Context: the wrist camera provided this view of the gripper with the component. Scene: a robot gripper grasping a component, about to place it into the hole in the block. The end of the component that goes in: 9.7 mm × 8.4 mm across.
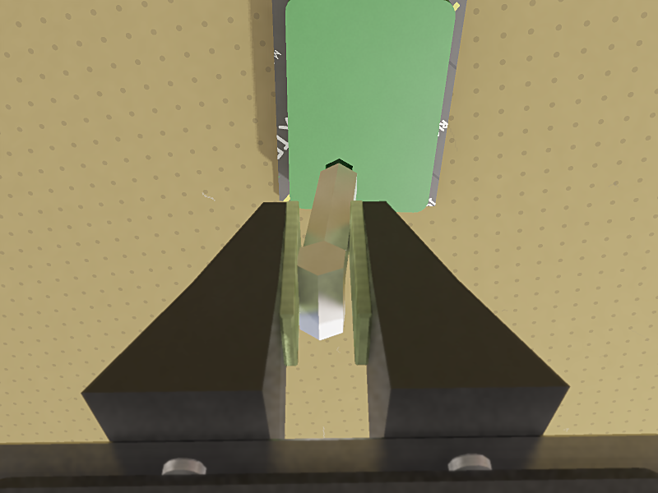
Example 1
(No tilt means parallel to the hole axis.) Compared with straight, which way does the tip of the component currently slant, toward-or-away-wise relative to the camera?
Toward the camera
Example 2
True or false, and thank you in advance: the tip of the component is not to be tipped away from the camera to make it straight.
False
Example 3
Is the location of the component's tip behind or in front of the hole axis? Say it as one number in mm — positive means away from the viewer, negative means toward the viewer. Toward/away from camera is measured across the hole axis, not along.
-21.5
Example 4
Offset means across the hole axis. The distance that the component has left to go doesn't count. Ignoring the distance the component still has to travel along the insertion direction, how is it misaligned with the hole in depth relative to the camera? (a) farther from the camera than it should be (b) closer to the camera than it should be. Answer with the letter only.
b
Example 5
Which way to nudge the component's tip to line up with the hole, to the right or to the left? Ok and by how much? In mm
Left, 0.1 mm
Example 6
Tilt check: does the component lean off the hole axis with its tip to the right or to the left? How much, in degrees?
Right, 4.5°
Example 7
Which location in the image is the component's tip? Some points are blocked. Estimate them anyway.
(339, 180)
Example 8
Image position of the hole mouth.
(338, 172)
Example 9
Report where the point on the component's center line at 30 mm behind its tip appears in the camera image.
(323, 264)
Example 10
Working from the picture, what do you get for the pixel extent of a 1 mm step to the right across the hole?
3.1
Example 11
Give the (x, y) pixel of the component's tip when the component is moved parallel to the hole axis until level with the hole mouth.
(341, 108)
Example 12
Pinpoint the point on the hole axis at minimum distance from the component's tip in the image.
(336, 254)
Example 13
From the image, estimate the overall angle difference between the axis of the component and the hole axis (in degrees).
5.8°
